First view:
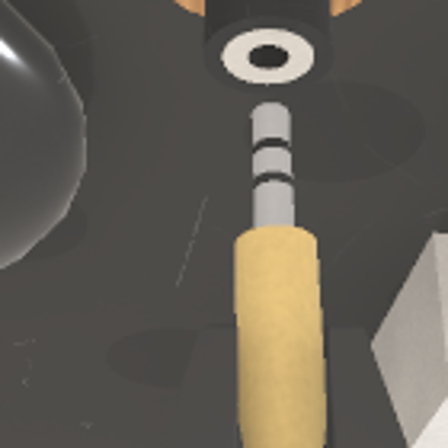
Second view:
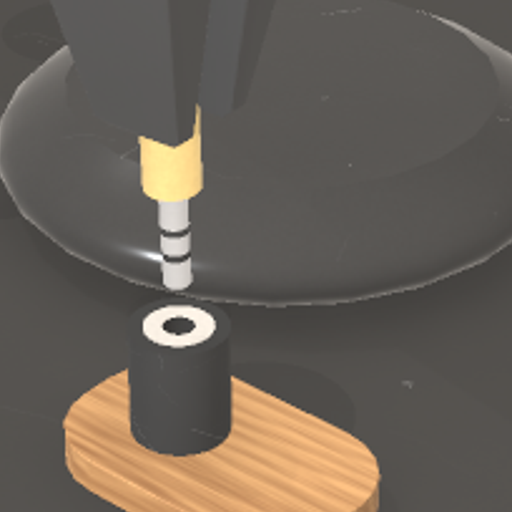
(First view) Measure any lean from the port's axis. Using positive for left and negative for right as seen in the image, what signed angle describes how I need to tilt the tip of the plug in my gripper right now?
-2°
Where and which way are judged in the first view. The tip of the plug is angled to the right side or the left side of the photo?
It is angled to the left side.
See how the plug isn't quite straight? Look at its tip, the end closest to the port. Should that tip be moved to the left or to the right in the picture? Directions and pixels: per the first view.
Right
